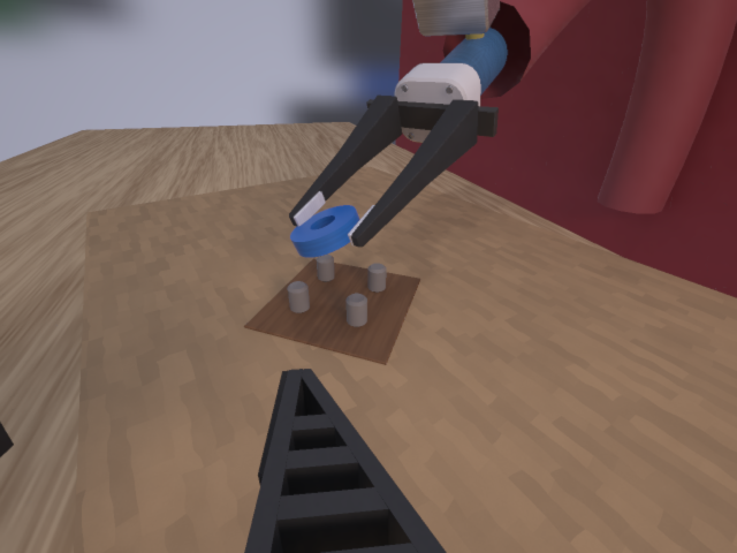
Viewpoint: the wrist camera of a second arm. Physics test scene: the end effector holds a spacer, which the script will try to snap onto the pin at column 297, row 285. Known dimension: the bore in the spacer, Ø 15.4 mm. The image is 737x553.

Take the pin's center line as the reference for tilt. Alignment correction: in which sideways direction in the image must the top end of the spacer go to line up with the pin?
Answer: Right

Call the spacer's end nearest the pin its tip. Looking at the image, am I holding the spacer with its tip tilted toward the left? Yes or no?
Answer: No

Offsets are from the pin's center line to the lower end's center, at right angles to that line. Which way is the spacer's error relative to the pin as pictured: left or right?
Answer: Right

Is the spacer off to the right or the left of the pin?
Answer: It's off to the right.

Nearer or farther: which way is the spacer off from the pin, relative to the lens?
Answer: Nearer

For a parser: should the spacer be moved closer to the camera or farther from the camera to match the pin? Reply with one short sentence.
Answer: It should be moved farther from the camera.
